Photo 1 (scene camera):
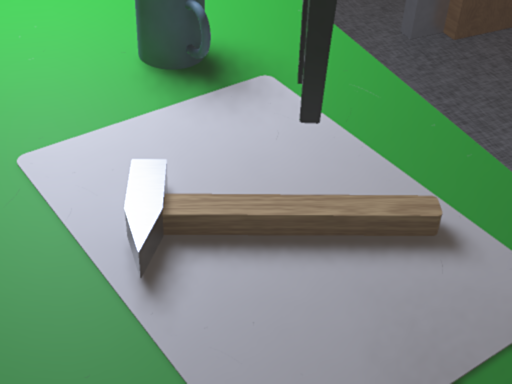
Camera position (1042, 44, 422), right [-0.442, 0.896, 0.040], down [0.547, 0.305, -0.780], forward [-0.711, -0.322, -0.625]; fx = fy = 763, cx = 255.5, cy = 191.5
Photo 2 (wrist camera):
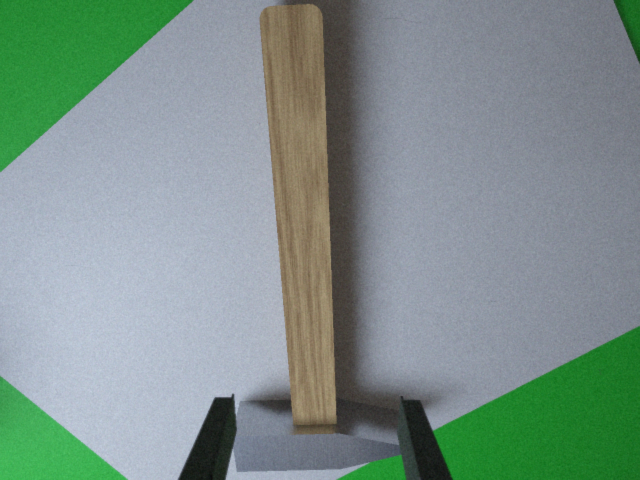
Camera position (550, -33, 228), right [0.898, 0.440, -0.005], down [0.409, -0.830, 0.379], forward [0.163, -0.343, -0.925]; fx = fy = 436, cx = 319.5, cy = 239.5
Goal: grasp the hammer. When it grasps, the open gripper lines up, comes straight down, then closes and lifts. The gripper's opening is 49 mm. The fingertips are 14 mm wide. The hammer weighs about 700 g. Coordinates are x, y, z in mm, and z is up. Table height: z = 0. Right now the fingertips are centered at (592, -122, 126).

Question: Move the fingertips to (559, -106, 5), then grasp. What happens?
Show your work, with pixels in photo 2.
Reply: Open fingertips: (230, 200) and (322, 201)
Their height above the table: 5 mm
Way in: a finger hits the hammer at (322, 198).
Answer: A finger hits the hammer on the way in.

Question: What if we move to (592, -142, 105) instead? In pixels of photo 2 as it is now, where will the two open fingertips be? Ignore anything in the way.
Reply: (226, 406) and (361, 408)

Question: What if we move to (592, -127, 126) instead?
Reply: (227, 423) and (388, 426)

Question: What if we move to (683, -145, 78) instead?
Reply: (421, 437) and (529, 439)

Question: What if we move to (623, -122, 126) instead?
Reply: (326, 445) and (483, 448)
